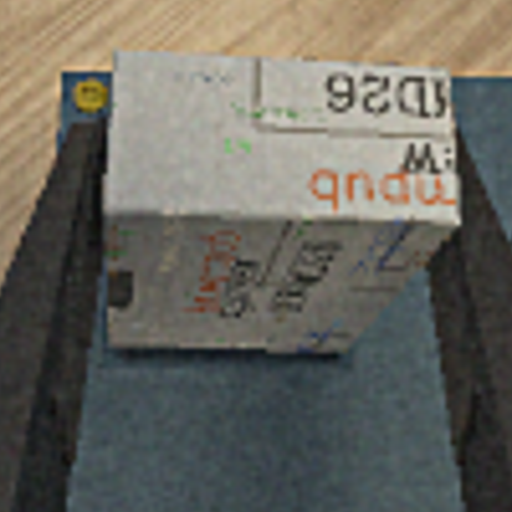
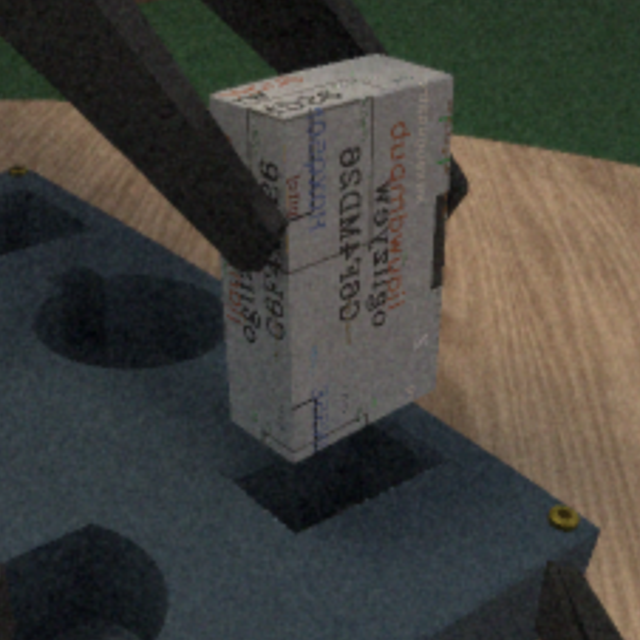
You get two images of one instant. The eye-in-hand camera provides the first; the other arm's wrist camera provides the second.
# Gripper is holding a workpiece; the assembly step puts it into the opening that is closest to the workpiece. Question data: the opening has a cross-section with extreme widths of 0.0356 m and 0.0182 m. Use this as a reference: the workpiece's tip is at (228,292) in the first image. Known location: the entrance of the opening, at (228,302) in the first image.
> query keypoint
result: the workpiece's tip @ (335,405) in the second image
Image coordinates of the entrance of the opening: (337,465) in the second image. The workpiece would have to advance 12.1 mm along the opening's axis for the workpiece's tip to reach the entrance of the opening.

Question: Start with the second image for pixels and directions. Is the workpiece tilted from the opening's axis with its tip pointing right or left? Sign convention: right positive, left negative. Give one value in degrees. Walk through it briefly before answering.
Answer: Tip at (335,405)
50 mm back along its center line: (335,143)
If it were straight, that would be at (369,142)
The difference has a component of 33.2 px left
At about 6.44 px/mm, that's 33.2 / 6.44 = 5.2 mm
Its back end leans asin(5.2 / 50) = 6° that way, so its tip points right
Final answer: 6

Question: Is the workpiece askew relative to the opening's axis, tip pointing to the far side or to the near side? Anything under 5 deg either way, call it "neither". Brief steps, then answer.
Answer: Tip at (335,405)
50 mm back along its center line: (335,143)
If it were straight, that would be at (369,142)
The difference has a component of 3.5 px to the near side
At about 1.91 px/mm, that's 3.5 / 1.91 = 1.8 mm
Its back end leans asin(1.8 / 50) = 2° that way, so its tip points to the far side
Final answer: neither

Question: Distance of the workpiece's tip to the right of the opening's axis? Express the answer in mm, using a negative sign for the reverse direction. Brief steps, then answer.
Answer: Tip at (335,405), opening at (337,465)
Gap along the axis ≈ 12.1 mm
Pushed straight in, it lands at (328,459)
Its miss has a component of 9.1 px left
Scale that way ≈ 5.34 px/mm
Offset = 9.1 / 5.34 = 1.7 mm
Final answer: -1.7

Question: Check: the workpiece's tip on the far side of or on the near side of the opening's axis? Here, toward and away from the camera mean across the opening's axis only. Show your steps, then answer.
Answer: The second image: tip at (335,405), opening at (337,465)
The first image: tip at (228,292), opening at (228,302)
Let g be the gap along the axis, d the offset away from the second image's camera, and s the offset to the right in the second image
s ≈ -1.7 mm
In the second image it looks 10.7 mm out along the axis: 0.81 g + 0.58 d = 10.7
In the first image it looks 1.4 mm out along the axis: 0.3 g - 0.64 d + 0.71 s = 1.4
Solving: g = 12.1 mm, d = 1.6 mm
Final answer: Far side
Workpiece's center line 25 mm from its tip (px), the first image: (246,242)
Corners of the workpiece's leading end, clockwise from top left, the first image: (116,235), (340,244), (342,348), (112,342)
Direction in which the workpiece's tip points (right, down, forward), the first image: [-0.11, 0.37, 0.92]
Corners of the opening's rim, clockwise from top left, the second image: (232,472), (371,414), (436,458), (296,525)
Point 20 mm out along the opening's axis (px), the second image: (349,373)
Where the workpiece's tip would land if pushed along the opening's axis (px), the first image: (229,315)

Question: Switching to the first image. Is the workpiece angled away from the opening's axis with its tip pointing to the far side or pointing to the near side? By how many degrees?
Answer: Far side, 3 deg
